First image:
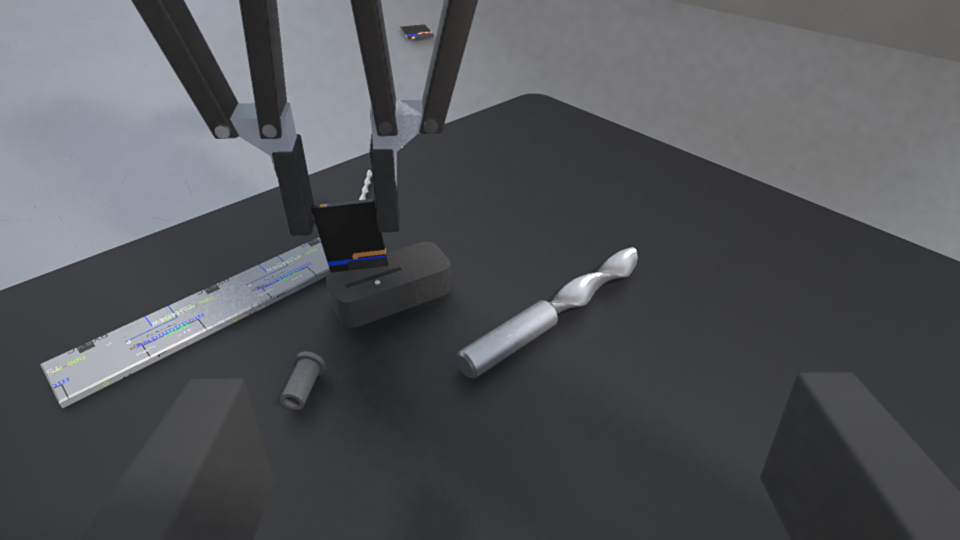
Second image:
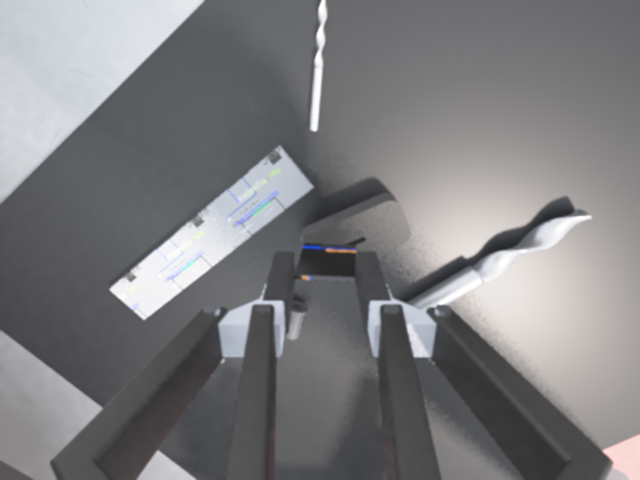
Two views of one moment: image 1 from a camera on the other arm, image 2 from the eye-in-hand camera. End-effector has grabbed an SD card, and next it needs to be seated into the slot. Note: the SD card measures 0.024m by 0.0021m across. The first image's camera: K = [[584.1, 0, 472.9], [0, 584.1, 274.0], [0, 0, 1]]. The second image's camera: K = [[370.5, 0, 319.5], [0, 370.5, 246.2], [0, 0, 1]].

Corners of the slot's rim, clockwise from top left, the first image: [344, 284], [399, 266], [401, 269], [346, 288]
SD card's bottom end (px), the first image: [359, 268]
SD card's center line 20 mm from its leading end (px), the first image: [349, 228]
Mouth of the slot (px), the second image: [341, 248]
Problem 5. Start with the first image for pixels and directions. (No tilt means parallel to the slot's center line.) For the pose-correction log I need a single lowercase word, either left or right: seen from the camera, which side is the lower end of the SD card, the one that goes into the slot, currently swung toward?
right
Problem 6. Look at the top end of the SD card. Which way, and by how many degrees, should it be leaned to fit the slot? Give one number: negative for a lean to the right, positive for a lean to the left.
-5.1°
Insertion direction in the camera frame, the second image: [0.01, -0.39, 0.92]
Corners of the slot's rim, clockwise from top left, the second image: [317, 256], [364, 236], [366, 240], [319, 260]
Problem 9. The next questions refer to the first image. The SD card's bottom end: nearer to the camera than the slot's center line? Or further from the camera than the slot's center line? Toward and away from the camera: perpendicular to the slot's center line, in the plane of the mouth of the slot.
Further
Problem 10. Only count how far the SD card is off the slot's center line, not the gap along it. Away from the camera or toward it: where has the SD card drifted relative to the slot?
Away from it
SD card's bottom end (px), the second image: [330, 245]
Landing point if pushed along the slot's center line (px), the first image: [360, 273]
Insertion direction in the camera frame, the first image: [-0.01, 0.77, 0.63]
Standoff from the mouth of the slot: 3.1 mm
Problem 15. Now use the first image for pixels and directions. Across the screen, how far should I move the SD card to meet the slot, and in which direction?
5.2 mm to the right
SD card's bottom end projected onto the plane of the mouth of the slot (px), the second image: [329, 243]
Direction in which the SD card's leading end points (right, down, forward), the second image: [0.10, -0.40, 0.91]
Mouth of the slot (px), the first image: [373, 277]
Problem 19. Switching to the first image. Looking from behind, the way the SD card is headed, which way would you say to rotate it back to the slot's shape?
Counterclockwise.
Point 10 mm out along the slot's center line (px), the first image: [371, 258]
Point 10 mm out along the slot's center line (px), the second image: [342, 257]
